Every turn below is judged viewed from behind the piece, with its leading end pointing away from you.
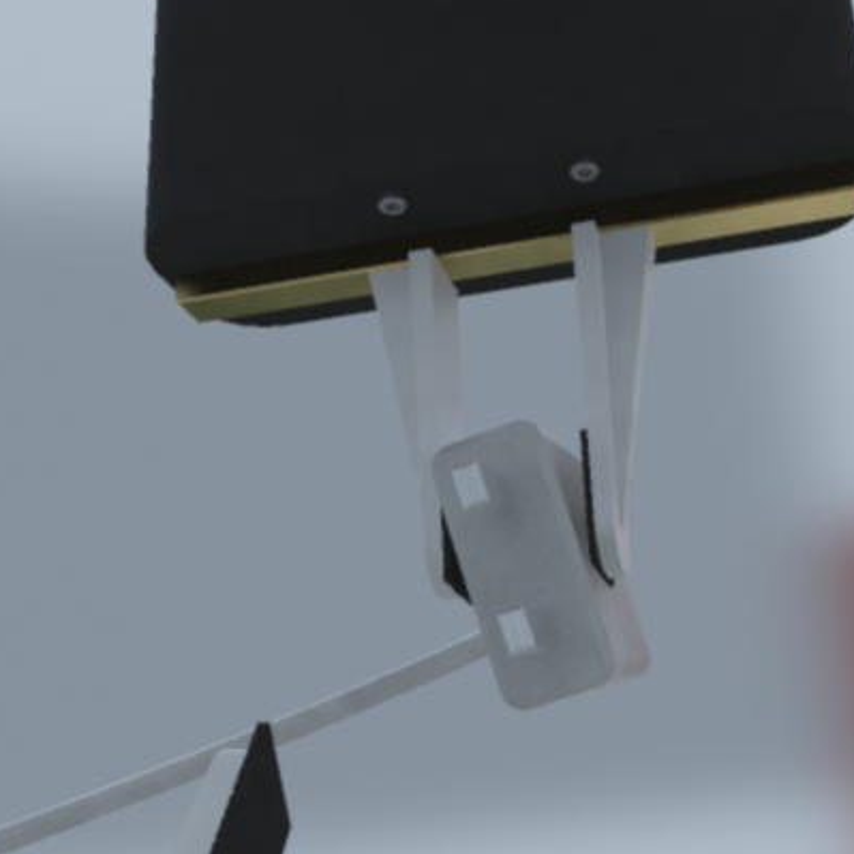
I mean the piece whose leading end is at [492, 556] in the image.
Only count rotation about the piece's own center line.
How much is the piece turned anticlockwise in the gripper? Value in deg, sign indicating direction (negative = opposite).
-11
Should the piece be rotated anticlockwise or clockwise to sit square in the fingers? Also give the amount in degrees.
anticlockwise, 11°
